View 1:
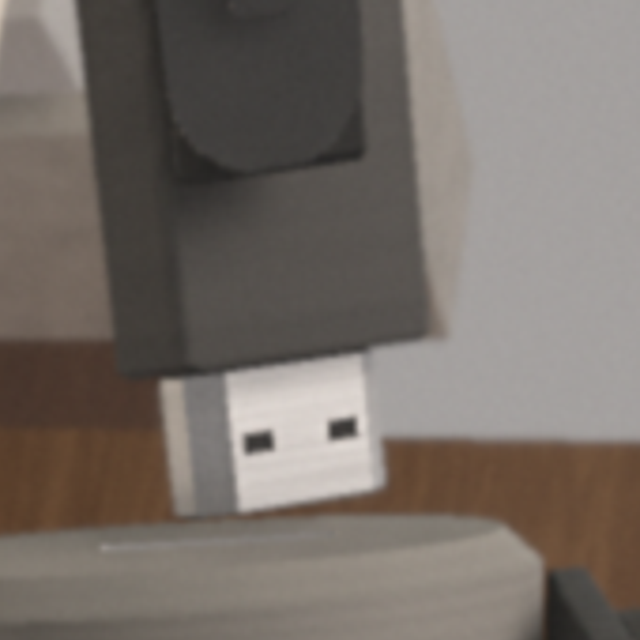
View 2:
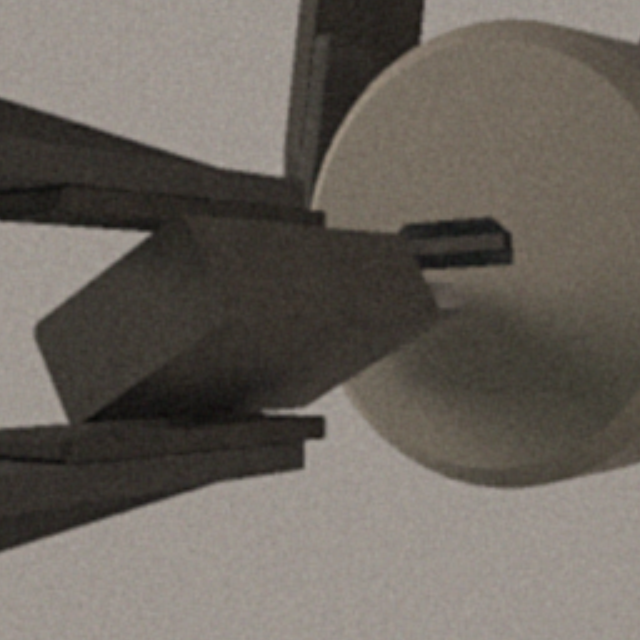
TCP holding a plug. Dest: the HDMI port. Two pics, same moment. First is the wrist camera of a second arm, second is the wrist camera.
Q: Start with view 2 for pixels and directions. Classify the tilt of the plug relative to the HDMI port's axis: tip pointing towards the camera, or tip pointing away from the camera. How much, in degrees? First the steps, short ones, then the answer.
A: Tip at (400, 323)
30 mm back along its center line: (212, 322)
If it were straight, that would be at (195, 333)
The difference has a component of 16.6 px towards the camera
At about 9.0 px/mm, that's 16.6 / 9.0 = 1.8 mm
Its tail end leans asin(1.8 / 30) = 3° that way, so its tip points away from the camera
=> away, 3 degrees

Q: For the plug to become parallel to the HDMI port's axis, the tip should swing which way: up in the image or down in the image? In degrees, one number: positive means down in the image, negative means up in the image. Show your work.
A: Tip at (400, 323)
30 mm back along its center line: (212, 322)
If it were straight, that would be at (195, 333)
The difference has a component of 11.0 px up in the image
At about 12.04 px/mm, that's 11.0 / 12.04 = 0.9 mm
Its tail end leans asin(0.9 / 30) = 2° that way, so its tip points down in the image
=> -2

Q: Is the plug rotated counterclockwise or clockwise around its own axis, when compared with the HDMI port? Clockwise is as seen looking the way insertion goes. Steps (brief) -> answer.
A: Across its tip, its midline runs from (391, 303) to (410, 343)
Matched to the HDMI port, that would run from (400, 300) to (401, 346)
So it's rolled about 28° counterclockwise
=> counterclockwise

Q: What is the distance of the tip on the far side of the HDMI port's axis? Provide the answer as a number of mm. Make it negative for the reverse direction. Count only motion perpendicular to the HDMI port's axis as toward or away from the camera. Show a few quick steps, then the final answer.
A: View 2: tip at (400, 323), HDMI port at (448, 244)
View 1: tip at (289, 503), HDMI port at (218, 541)
Let g be the gap along the axis, d the offset away from view 2's camera, and s the offset downward in view 2
s ≈ 7.6 mm
In view 2 it looks 4.4 mm out along the axis: 0.54 g + 0.84 d - 0.04 s = 4.4
In view 1 it looks 2.2 mm out along the axis: 1.0 g + 0.07 s = 2.2
Solving: g = 1.7 mm, d = 4.5 mm
=> 4.5

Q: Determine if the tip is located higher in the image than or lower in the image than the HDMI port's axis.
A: lower

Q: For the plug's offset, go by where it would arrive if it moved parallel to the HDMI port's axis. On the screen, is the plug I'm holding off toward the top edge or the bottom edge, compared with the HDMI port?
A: bottom

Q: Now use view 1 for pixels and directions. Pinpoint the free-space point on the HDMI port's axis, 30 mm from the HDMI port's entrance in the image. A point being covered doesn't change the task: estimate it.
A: (194, 25)

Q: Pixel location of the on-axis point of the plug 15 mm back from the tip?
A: (264, 264)

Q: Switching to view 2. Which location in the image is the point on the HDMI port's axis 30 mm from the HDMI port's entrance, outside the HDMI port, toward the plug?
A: (248, 241)

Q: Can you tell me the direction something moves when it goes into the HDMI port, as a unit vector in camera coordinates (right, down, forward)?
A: [0.65, -0.03, 0.76]

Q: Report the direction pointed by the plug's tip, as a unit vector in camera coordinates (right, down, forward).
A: [0.60, 0.00, 0.80]

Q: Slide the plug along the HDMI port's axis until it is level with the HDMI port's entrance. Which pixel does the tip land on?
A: (410, 322)

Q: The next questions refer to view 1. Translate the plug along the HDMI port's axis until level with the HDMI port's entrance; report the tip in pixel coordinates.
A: (290, 528)

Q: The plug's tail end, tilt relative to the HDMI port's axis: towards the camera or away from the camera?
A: towards

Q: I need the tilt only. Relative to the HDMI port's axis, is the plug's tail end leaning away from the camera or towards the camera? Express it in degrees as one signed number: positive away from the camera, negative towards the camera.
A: -2
